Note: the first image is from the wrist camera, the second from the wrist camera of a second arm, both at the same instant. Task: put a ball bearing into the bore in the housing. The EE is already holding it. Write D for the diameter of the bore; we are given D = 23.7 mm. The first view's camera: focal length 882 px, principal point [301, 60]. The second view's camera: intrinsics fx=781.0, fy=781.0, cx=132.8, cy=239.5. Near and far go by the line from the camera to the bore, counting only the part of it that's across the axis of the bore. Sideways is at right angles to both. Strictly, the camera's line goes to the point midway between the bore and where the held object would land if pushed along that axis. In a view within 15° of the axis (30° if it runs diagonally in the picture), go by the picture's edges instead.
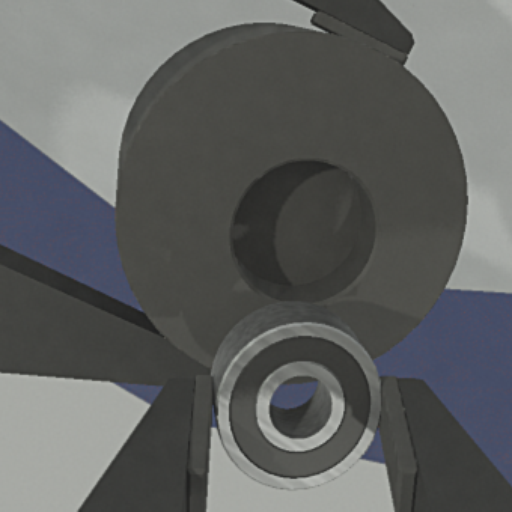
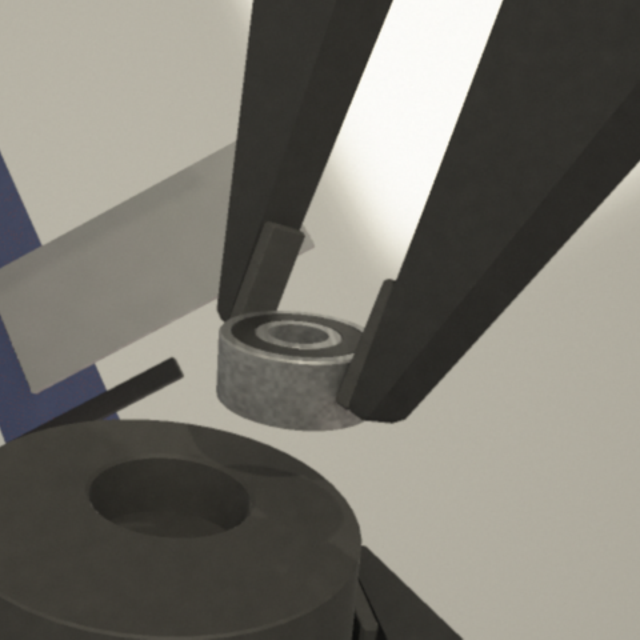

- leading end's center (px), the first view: [289, 379]
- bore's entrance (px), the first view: [305, 233]
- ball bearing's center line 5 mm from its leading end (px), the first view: [294, 393]
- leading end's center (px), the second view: [294, 396]
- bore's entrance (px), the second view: [169, 491]
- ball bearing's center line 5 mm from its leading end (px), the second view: [296, 364]
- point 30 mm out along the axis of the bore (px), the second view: [182, 291]
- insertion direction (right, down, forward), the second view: [-0.05, 0.98, 0.18]
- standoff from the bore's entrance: 13.9 mm
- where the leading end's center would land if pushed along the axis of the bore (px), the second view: [286, 483]
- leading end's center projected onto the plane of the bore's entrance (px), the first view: [274, 341]
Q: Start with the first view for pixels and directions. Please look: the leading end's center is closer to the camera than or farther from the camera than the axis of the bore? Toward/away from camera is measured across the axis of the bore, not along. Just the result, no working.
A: farther
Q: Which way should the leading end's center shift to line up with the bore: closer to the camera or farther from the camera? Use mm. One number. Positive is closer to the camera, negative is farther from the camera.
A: 13.3
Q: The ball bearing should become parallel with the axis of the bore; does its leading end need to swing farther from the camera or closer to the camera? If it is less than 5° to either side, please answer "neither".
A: neither
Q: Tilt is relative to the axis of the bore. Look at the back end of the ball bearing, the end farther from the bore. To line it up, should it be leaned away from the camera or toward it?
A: Away
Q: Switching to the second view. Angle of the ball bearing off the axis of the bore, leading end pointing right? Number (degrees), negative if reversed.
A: 1
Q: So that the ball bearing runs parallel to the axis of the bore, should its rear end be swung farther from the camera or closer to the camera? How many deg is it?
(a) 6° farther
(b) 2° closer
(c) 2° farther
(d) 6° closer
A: c
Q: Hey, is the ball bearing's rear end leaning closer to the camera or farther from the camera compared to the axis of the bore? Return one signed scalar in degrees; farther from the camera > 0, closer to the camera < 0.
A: -2
